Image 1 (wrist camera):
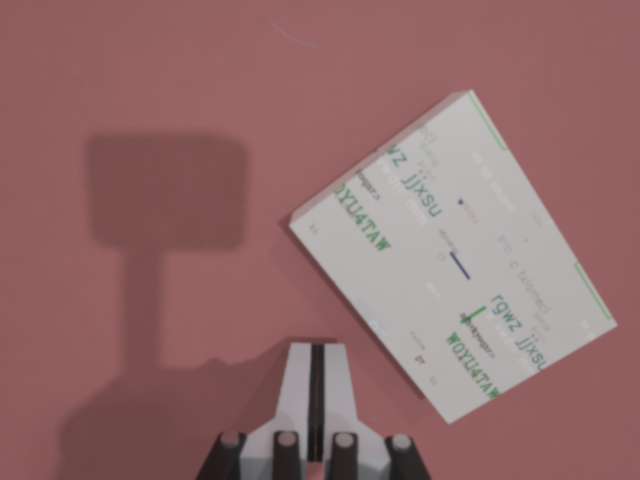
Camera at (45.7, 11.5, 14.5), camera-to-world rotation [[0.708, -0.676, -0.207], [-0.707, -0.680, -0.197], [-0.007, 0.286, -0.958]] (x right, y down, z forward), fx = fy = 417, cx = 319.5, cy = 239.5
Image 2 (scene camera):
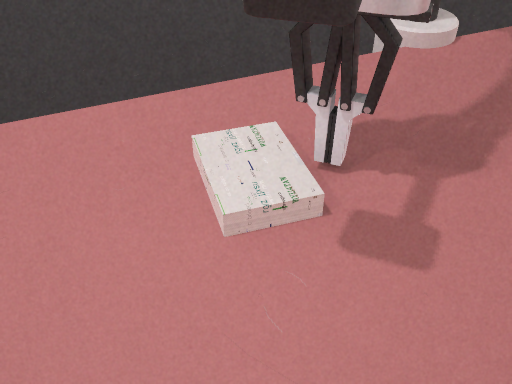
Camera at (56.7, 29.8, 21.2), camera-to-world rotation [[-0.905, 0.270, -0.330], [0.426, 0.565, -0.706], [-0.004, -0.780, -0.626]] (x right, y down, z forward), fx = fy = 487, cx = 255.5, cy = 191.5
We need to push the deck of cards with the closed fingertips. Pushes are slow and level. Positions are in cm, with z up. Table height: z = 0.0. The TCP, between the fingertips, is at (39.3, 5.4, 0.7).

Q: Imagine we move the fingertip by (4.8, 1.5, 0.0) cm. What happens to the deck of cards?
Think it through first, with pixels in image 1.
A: The push goes from (317, 361) to (384, 249).
In image 1, it goes mostly up.
The center of mass is at (450, 267).
The push's line passes left of the center of mass.
Pushing up, left of the center of mass, turns it clockwise.
Answer: It slides, and turns clockwise by about 25° (seen from above).

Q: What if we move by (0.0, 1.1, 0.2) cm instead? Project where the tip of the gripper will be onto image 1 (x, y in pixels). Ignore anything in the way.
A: (296, 345)
